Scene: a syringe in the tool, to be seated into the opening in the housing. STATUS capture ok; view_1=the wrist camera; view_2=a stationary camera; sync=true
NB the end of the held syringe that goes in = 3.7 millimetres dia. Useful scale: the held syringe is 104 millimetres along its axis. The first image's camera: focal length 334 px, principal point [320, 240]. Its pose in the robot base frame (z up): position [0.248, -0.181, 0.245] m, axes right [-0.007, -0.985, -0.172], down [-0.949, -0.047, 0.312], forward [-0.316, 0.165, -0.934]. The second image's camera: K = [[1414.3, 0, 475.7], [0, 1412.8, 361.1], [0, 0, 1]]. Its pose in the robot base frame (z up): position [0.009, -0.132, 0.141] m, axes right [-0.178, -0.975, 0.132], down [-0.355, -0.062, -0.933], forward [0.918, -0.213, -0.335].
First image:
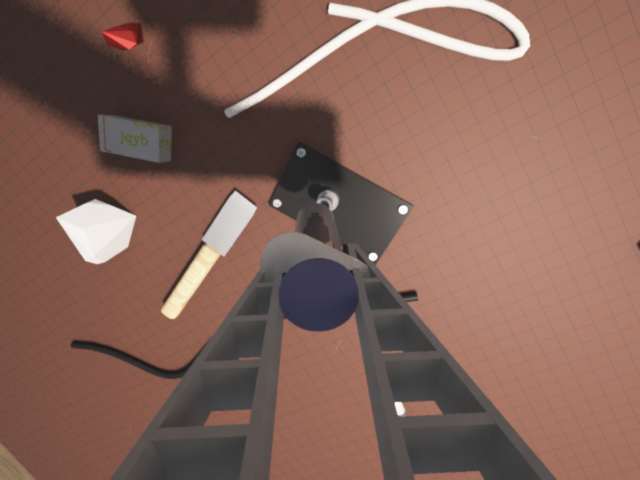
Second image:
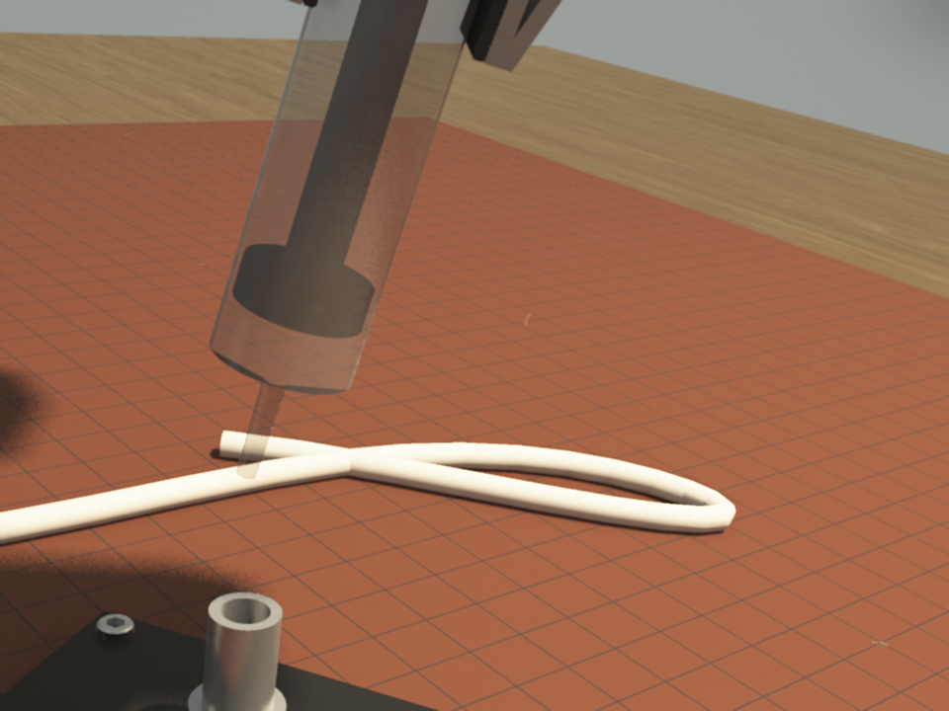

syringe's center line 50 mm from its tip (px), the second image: [346, 154]
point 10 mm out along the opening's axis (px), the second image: [250, 552]
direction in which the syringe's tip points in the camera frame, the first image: [-0.02, -0.33, 0.94]
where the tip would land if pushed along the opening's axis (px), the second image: [234, 608]
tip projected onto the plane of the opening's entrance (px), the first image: [321, 205]

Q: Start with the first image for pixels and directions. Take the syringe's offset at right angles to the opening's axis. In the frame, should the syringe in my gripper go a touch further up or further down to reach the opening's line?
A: down

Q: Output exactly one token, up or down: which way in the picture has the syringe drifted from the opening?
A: up

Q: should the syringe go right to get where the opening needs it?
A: yes

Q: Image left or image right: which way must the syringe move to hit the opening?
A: Image right
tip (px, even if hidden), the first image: [315, 213]
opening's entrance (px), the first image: [323, 206]
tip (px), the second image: [245, 474]
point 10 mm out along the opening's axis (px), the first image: [321, 209]
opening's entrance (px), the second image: [245, 610]

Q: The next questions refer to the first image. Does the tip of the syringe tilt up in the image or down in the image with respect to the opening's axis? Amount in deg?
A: up, 1 degree

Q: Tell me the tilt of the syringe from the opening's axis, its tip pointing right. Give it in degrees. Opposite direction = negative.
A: -11

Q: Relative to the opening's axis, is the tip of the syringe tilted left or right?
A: left
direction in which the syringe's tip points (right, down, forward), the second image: [-0.32, 0.90, 0.30]
